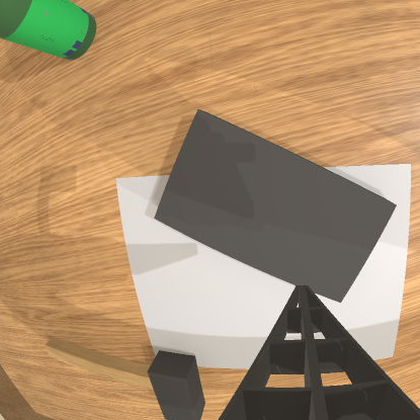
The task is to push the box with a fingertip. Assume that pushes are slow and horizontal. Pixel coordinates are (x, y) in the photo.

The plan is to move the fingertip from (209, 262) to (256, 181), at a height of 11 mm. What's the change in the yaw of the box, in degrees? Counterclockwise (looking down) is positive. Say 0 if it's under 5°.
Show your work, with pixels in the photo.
In the photo, it goes mostly up.
The center of mass is at (273, 210).
The push's line passes left of the center of mass.
Pushing up, left of the center of mass, turns it clockwise.
Answer: -29
